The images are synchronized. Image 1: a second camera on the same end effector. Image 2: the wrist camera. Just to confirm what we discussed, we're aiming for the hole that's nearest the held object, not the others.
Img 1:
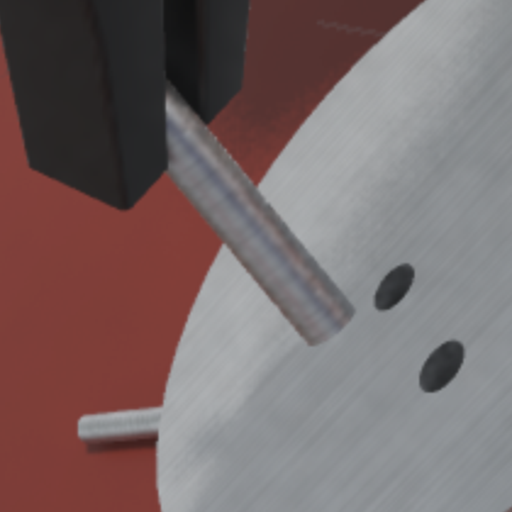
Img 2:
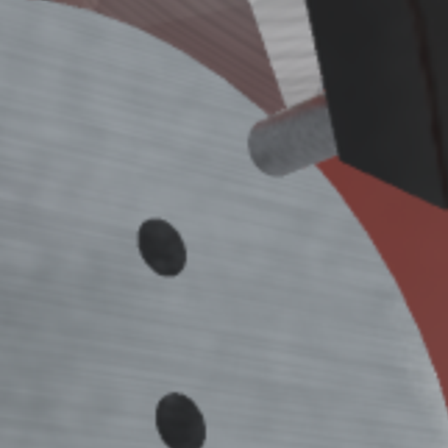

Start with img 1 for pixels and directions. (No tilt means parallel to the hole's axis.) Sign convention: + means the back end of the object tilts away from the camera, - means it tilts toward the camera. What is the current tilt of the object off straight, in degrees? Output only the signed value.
+9
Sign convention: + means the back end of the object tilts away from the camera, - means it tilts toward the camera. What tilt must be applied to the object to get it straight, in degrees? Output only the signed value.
-9
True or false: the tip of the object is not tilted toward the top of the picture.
True
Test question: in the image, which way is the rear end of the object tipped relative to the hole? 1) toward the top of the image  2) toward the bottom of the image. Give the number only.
1
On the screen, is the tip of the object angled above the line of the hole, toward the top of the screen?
No
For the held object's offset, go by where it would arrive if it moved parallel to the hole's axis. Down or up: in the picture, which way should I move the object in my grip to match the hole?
up
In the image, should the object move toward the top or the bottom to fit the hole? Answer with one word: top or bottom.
top
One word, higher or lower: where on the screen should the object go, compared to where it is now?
higher
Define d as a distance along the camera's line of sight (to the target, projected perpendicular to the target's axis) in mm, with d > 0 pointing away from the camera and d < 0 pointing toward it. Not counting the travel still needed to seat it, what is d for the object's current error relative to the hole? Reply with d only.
-3
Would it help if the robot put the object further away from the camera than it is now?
Yes
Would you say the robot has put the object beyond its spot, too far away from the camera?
No
